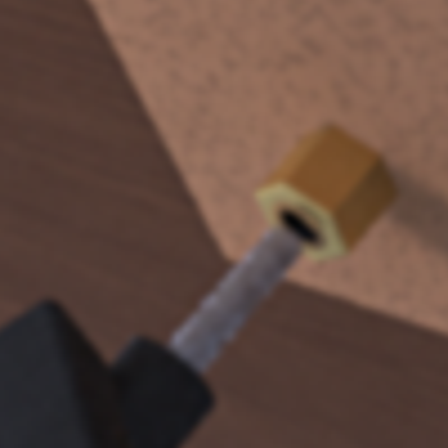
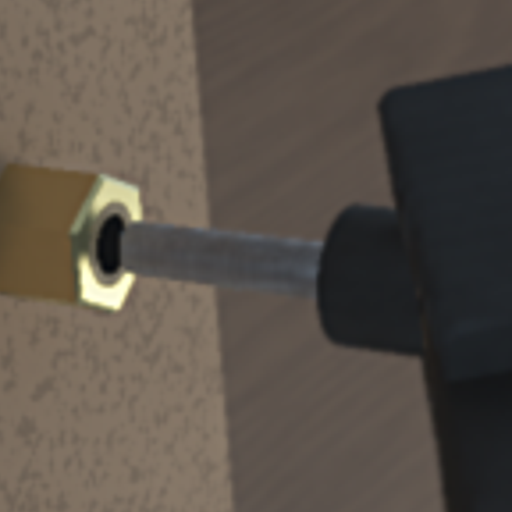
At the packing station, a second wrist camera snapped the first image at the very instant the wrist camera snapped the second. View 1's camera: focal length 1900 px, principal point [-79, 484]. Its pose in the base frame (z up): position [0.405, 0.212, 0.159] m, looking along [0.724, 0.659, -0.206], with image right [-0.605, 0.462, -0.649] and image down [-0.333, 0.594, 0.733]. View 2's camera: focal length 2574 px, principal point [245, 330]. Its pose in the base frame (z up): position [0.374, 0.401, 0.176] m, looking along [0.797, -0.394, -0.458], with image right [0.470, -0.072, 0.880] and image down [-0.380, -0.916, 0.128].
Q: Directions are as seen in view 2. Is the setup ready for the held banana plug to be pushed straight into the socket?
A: Yes. It's lined up and straight, so slide it straight in.
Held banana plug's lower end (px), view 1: [290, 236]
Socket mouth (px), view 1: [298, 226]
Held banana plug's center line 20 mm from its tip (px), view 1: [159, 389]
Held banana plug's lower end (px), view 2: [127, 246]
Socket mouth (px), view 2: [111, 244]
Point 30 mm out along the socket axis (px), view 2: [490, 294]
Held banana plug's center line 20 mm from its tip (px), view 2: [374, 278]
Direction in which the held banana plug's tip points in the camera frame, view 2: [-0.88, -0.13, 0.46]
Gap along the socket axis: 1 mm
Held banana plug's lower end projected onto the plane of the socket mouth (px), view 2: [111, 244]
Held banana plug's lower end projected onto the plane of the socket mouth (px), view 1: [298, 226]
